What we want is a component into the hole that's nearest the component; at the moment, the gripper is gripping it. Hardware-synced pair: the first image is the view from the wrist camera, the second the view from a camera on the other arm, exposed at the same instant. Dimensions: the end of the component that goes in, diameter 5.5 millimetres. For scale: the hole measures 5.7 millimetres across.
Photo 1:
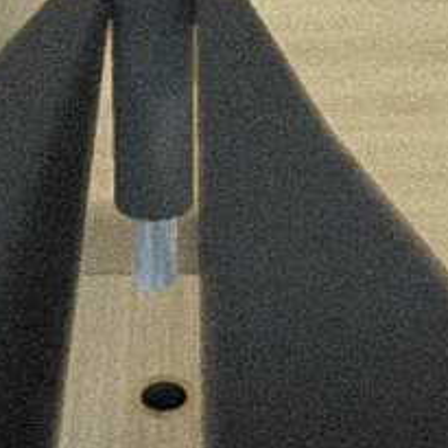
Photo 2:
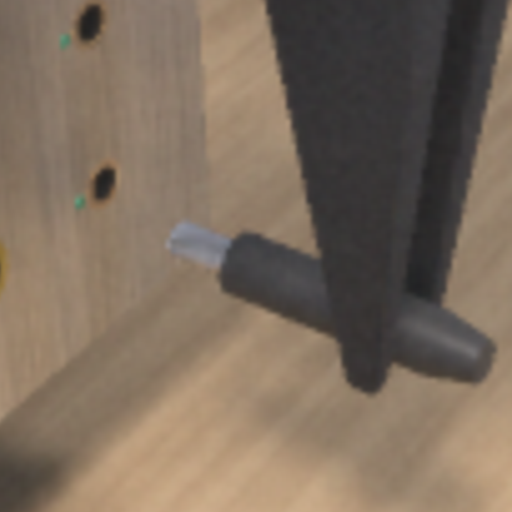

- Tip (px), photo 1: (154, 281)
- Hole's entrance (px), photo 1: (164, 396)
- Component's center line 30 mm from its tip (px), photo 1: (152, 50)
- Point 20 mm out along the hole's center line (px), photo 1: (163, 249)
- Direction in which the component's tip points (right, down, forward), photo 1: [0.00, 0.95, 0.32]
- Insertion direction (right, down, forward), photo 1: [0.00, 0.95, 0.32]
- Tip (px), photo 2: (176, 237)
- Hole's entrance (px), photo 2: (103, 183)
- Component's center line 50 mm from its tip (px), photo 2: (482, 361)
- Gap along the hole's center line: 12.2 mm
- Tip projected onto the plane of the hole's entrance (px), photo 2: (111, 210)
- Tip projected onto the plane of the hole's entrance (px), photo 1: (155, 366)
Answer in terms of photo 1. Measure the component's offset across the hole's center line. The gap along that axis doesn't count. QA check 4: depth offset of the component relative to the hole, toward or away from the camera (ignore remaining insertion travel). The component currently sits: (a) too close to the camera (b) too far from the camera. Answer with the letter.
b
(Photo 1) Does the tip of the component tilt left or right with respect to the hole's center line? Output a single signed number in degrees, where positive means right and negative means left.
0
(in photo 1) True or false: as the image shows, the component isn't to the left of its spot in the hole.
False
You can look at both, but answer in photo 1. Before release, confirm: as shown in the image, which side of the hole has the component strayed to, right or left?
Left
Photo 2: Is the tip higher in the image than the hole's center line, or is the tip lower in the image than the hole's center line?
Lower
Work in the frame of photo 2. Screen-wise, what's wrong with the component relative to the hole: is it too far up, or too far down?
It's too far down on the screen.
